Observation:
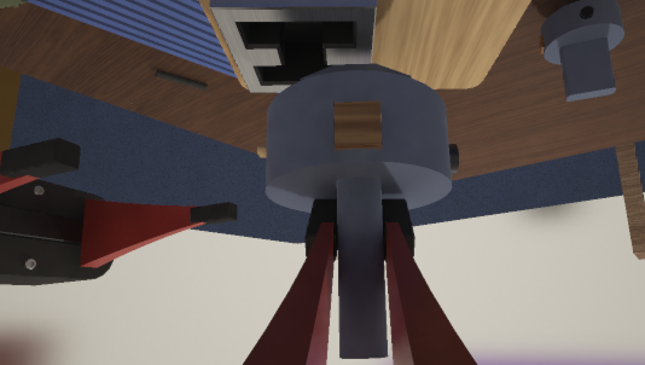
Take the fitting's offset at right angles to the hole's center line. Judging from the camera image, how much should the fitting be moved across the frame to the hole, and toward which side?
16 mm toward the left
